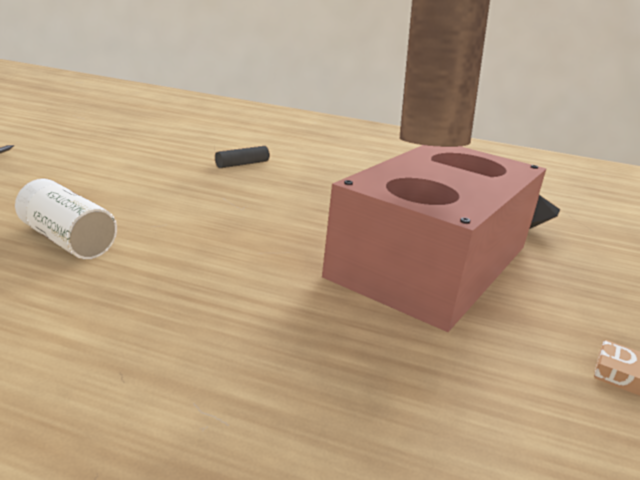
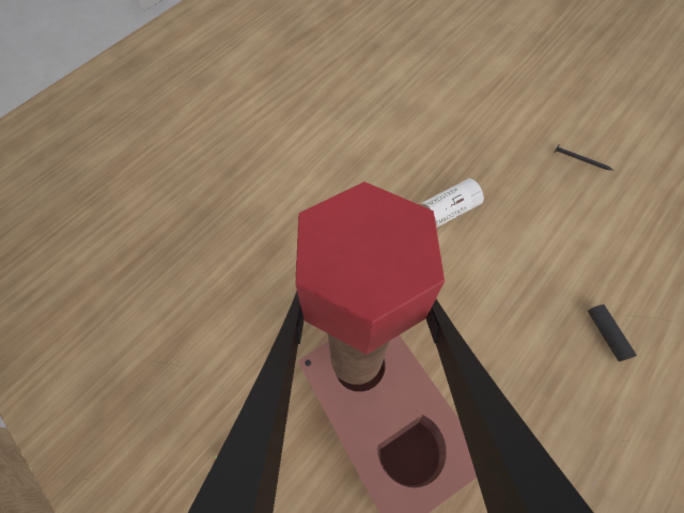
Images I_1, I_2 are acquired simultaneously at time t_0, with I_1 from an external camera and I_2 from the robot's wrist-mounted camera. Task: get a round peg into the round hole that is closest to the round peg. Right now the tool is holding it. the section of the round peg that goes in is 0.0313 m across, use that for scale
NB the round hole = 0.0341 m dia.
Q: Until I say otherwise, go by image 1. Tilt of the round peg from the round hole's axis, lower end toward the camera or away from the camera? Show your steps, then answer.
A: If it were straight, the round peg would be seen about 76° from end-on
It's seen about 81° from end-on
Its tail end leans 81 - 76 = 5° away from the camera, so its lower end points toward the camera
Final answer: toward
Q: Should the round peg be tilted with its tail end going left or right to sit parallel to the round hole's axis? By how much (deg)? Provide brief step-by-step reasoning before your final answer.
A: Lower end at [434, 140]
50 mm back along its center line: [448, 18]
If it were straight, that would be at [457, 19]
The difference has a component of 9.3 px left
At about 2.49 px/mm, that's 9.3 / 2.49 = 3.7 mm
Its tail end leans asin(3.7 / 50) = 4° that way, so its lower end points right
Final answer: 4° right
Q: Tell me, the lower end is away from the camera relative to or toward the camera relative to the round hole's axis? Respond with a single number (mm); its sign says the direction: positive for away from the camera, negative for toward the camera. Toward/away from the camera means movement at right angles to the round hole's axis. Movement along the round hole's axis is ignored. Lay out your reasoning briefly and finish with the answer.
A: Image 1: lower end at [434, 140], round hole at [422, 190]
Image 2: lower end at [356, 357], round hole at [359, 365]
Let g be the gap along the axis, d the offset away from image 1's camera, and s the offset to the right in image 1
s ≈ 1.1 mm
In image 1 it looks 22.8 mm out along the axis: 0.94 g + 0.34 d = 22.8
In image 2 it looks 4.5 mm out along the axis: 0.24 g - 0.8 d - 0.55 s = 4.5
Solving: g = 24.0 mm, d = 0.8 mm
Final answer: 0.8
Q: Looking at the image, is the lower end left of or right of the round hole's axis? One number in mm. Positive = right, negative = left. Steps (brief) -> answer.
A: Lower end at [434, 140], round hole at [422, 190]
Gap along the axis ≈ 23.9 mm
Pushed straight in, it lands at [424, 190]
Its miss has a component of 2.4 px right
Scale that way ≈ 2.19 px/mm
Offset = 2.4 / 2.19 = 1.1 mm
Final answer: 1.1
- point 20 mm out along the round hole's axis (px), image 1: [430, 148]
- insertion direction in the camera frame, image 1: [-0.09, 0.89, 0.44]
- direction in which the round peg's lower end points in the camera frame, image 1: [-0.04, 0.94, 0.35]
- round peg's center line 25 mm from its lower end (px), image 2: [357, 346]
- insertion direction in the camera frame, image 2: [0.12, 0.48, 0.87]
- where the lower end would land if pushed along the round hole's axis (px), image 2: [359, 367]
